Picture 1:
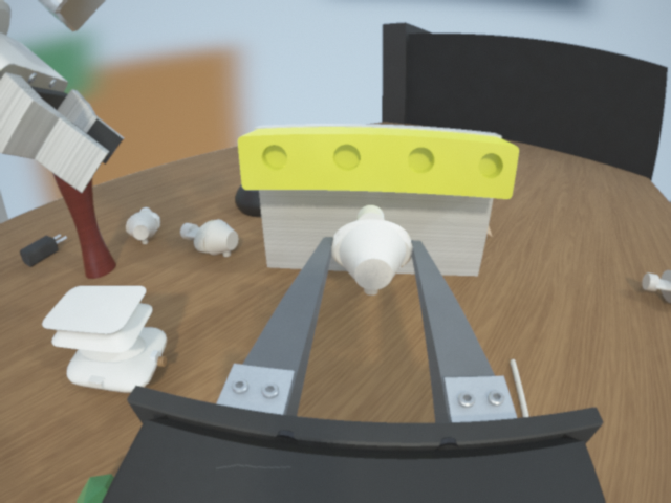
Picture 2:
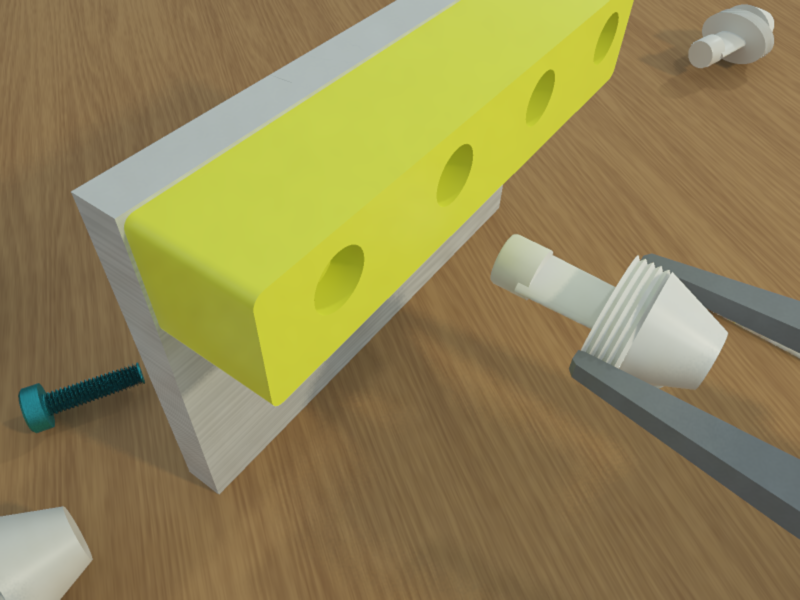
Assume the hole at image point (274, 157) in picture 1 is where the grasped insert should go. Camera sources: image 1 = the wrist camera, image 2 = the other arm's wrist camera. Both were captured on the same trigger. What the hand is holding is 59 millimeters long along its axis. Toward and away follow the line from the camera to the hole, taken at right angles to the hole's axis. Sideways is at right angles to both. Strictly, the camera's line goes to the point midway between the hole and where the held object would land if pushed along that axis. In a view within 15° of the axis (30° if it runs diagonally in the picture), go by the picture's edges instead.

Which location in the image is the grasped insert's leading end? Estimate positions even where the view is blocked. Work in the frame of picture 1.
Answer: (370, 216)
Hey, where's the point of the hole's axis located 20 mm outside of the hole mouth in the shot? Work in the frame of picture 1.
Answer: (264, 165)
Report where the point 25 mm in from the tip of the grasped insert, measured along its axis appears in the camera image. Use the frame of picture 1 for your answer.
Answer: (371, 237)
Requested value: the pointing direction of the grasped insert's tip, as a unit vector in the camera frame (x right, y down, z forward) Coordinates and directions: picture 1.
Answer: [0.07, -0.51, 0.86]
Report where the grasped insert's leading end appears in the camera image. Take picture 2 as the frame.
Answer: (503, 257)
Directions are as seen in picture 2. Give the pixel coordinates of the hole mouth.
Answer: (340, 280)
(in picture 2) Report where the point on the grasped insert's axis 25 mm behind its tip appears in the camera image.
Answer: (586, 298)
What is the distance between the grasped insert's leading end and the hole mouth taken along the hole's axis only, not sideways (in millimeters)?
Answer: 10.0
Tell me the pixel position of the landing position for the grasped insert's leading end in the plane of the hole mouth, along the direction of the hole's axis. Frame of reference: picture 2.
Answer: (473, 243)
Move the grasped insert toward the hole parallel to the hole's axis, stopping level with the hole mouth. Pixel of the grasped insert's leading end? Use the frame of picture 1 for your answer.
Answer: (370, 210)
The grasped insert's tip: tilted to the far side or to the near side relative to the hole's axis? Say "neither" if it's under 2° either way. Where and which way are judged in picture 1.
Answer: neither
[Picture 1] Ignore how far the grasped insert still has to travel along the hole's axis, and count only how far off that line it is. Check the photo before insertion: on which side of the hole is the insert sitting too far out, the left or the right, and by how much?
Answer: The right, 65.8 mm
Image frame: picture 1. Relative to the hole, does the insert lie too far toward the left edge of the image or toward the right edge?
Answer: It lies too far toward the right edge.
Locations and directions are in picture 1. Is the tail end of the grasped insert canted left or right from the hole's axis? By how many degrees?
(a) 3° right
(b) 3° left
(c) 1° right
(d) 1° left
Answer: a
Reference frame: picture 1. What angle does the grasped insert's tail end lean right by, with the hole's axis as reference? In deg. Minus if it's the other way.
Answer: 3
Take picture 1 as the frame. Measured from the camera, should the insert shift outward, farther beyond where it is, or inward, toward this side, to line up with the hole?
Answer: Inward
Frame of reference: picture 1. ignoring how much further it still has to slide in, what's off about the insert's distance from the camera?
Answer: it's too far
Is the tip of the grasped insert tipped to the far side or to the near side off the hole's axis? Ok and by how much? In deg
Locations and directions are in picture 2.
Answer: 3° to the near side
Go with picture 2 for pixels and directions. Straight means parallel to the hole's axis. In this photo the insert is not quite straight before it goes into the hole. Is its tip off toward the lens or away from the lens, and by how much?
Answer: Toward the lens, 3°
